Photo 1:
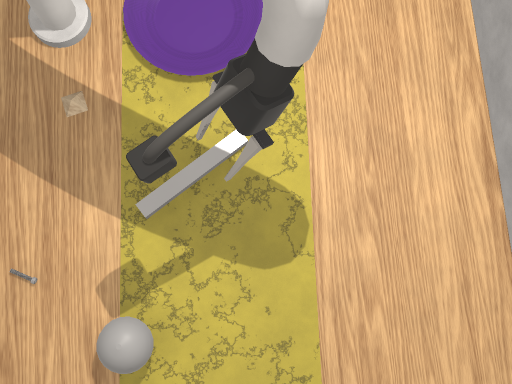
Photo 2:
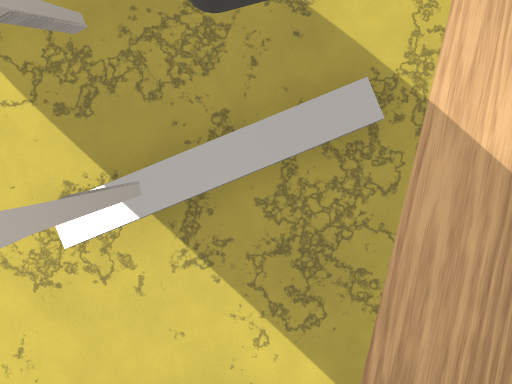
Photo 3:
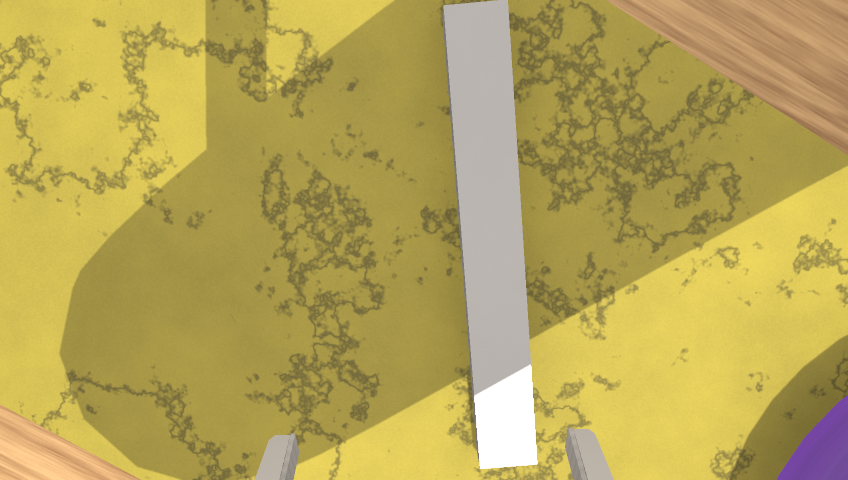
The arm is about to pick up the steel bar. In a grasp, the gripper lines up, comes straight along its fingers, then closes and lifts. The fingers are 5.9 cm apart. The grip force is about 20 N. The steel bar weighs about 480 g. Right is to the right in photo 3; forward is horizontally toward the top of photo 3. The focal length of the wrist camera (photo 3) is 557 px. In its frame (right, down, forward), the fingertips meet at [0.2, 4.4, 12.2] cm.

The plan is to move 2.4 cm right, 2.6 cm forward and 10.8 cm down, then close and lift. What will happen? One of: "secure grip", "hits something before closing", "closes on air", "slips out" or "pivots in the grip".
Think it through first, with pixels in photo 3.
Open fingertips: [416, 249] and [562, 246]
Their height above the table: 0.5 cm
Way in: clear.
The fingers overlap it by 1.2 cm from their tips.
Width at the pads: 2.3 cm
Once gripped, the pads press on it head-on.
Weight: about 480 g
Center of mass: [490, 245]
The pads can hold that.
Answer: secure grip

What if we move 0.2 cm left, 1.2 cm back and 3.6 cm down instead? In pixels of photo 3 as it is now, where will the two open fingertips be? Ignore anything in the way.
[320, 417] and [526, 413]

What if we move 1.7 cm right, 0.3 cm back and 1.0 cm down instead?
[377, 433] and [625, 428]

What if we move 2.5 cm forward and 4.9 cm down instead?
[332, 282] and [528, 278]
